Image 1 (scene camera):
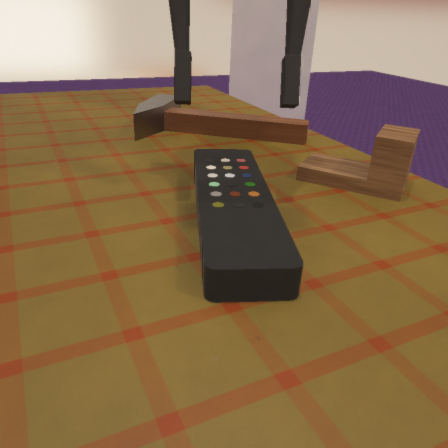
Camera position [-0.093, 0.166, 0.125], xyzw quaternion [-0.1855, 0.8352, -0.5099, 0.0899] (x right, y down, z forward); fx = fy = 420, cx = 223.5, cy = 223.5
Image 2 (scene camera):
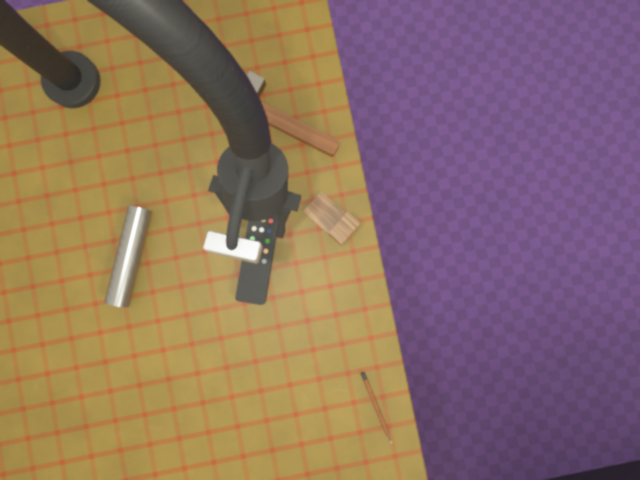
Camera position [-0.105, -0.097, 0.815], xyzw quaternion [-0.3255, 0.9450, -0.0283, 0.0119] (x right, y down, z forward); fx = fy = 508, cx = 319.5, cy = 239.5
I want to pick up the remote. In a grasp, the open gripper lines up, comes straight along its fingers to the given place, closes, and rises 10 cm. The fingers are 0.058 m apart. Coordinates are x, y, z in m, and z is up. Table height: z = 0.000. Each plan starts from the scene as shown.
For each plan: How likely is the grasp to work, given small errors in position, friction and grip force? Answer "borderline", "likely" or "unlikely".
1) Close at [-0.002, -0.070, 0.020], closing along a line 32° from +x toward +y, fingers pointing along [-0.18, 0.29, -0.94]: borderline
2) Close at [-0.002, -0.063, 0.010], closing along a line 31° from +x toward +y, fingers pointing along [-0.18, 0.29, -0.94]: likely
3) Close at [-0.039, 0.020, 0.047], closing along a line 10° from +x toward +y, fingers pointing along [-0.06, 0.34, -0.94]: unlikely
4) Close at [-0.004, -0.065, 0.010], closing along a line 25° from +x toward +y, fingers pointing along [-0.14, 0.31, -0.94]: likely
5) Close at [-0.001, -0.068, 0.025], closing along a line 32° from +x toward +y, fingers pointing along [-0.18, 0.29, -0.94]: unlikely
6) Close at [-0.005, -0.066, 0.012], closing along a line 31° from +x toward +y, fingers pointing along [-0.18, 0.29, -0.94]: likely
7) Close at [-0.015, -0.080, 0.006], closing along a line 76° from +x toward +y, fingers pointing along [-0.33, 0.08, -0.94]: unlikely
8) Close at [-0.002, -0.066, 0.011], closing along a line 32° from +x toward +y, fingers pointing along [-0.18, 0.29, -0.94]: likely
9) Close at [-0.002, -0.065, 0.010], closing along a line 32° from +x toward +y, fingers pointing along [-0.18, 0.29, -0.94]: likely
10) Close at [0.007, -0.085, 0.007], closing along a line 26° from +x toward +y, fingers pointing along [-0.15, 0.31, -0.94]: likely
